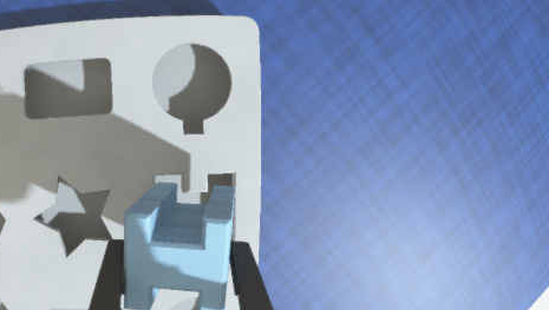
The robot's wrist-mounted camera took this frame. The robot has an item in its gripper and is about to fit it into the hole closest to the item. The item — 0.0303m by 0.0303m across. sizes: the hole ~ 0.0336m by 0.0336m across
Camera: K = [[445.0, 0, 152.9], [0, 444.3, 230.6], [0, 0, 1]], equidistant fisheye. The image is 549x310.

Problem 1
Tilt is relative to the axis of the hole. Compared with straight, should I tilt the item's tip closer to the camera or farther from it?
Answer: Closer to the camera.
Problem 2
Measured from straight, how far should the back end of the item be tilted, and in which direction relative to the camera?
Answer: 5°, away from the camera
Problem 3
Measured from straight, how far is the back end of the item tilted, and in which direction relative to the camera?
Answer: 5°, toward the camera
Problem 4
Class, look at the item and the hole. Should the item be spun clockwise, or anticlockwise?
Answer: anticlockwise
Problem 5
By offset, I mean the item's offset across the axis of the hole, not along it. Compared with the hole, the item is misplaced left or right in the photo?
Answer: Left
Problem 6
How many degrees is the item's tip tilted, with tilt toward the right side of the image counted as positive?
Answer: 10°
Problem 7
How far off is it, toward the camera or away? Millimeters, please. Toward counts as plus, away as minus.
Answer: +1.2 mm
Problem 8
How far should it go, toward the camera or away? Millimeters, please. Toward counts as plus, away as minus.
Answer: -1.2 mm
